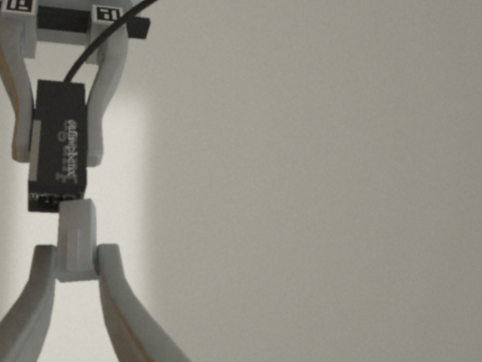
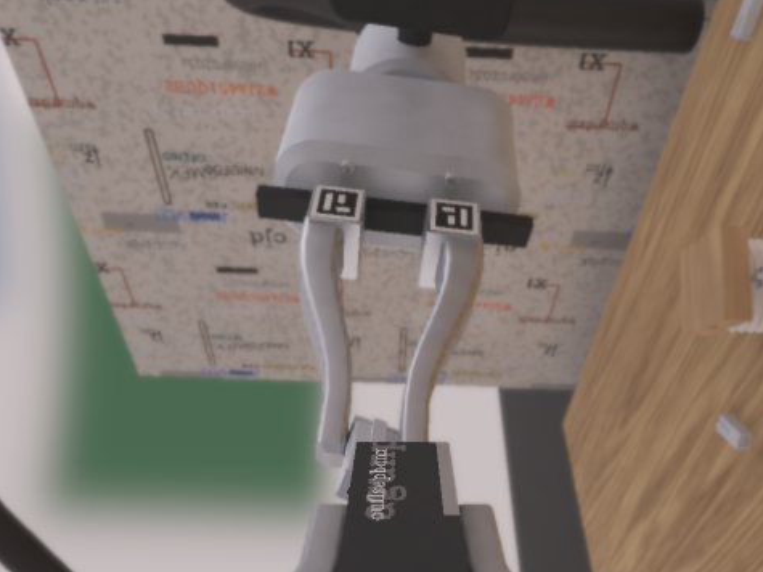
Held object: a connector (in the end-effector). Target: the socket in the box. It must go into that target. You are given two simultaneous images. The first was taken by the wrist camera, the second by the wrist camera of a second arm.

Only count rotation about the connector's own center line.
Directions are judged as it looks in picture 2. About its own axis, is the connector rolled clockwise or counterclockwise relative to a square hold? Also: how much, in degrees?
clockwise, 15 degrees

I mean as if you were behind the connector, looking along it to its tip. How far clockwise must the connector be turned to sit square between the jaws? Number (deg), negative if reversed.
15

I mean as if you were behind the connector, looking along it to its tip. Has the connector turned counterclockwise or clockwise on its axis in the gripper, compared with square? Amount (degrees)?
counterclockwise, 15 degrees

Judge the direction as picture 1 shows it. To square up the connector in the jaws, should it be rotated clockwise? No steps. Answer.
yes

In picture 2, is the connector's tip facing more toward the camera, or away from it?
toward
